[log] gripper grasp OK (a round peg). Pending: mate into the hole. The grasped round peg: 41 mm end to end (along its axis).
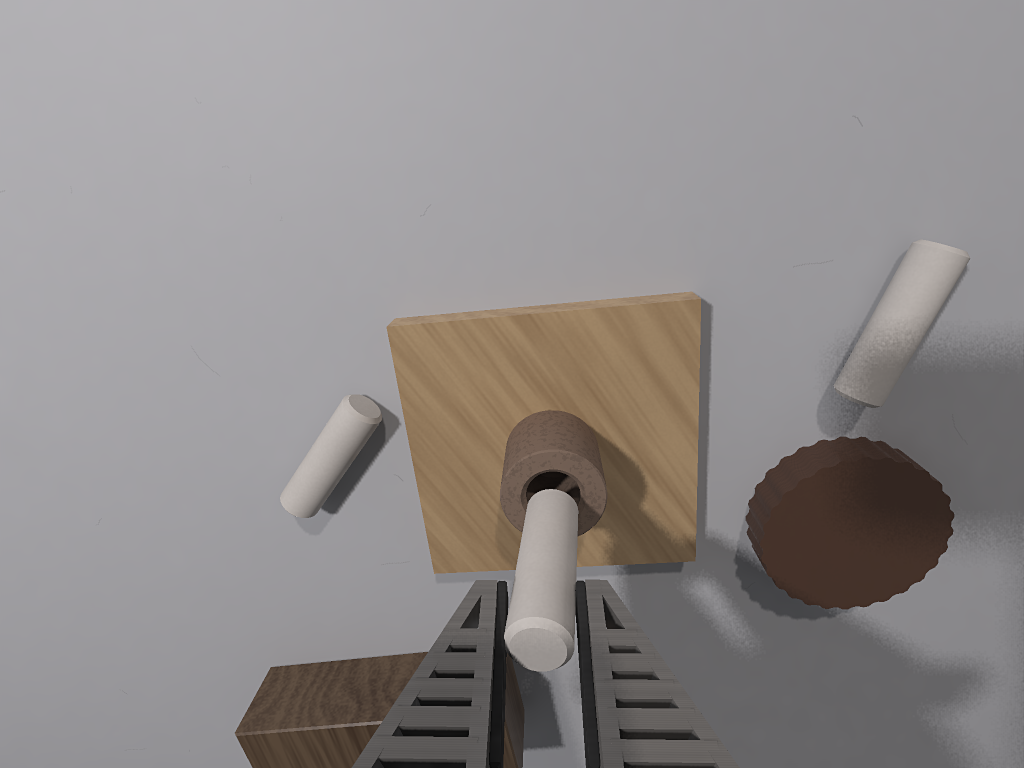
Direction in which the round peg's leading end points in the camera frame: [0.13, -0.37, 0.92]
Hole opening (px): x=553, y=498
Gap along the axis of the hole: 2 mm
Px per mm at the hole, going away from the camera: 3.6
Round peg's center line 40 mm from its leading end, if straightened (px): x=556, y=644
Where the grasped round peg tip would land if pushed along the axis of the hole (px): x=552, y=504
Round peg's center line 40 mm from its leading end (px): x=538, y=644

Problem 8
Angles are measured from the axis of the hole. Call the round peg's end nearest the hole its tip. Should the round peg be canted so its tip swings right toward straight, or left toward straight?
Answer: Left
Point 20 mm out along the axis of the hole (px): x=555, y=552

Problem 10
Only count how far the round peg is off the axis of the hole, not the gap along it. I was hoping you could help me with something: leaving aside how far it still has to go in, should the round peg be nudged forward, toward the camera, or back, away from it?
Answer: forward

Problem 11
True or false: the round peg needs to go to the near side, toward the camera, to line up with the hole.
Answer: True

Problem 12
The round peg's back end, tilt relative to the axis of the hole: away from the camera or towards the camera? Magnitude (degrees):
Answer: 0°

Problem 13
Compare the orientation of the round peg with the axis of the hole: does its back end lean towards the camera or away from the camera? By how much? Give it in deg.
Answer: 0°
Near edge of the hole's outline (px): x=552, y=474
